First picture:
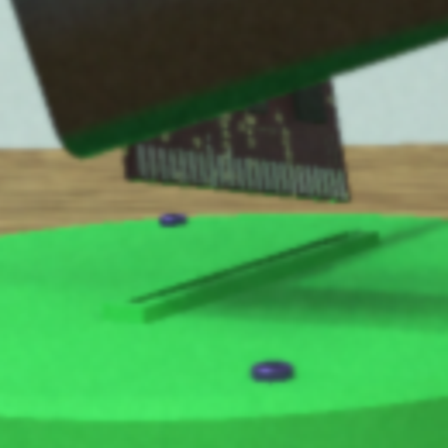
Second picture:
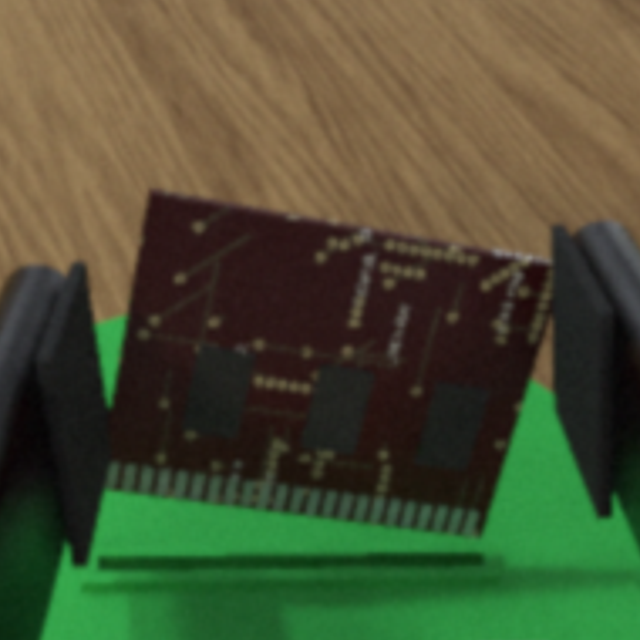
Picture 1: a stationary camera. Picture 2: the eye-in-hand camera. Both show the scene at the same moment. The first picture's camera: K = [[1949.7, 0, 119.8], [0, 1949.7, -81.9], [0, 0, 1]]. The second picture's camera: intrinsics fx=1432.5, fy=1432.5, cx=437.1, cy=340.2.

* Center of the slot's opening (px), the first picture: (251, 264)
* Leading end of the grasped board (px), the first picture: (247, 192)
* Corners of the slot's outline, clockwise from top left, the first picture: (123, 301), (345, 231), (361, 232), (140, 303)
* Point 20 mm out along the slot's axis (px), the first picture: (242, 102)
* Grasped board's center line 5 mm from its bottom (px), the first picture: (241, 152)
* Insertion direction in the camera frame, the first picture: [0.05, 1.00, 0.01]
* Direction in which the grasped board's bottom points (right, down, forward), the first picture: [0.12, 0.95, -0.30]
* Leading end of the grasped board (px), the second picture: (294, 512)
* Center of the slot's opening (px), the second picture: (294, 561)
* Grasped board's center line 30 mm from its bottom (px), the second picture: (348, 290)
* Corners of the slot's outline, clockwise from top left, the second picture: (98, 556), (483, 551), (485, 566), (96, 571)
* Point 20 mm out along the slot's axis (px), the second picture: (295, 446)
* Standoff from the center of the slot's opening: 8.9 mm
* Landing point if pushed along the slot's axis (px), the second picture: (293, 561)
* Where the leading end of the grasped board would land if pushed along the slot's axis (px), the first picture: (250, 264)
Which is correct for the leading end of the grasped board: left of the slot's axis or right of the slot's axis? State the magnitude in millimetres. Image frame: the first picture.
Left, 0.1 mm
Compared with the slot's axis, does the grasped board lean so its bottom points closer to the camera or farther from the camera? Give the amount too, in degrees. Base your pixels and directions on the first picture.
Closer, 17°
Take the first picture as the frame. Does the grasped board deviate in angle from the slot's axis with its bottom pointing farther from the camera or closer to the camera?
Closer
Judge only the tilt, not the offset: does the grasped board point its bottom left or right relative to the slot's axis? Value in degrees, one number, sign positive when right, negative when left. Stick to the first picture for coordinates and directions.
+5
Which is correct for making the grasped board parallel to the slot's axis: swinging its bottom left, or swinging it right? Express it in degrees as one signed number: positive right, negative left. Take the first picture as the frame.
-5
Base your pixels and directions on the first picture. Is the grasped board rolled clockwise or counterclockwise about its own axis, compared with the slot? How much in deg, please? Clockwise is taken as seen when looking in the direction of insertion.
Counterclockwise, 2°
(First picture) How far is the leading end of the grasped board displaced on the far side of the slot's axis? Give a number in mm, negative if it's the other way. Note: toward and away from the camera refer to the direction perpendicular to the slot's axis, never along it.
0.0
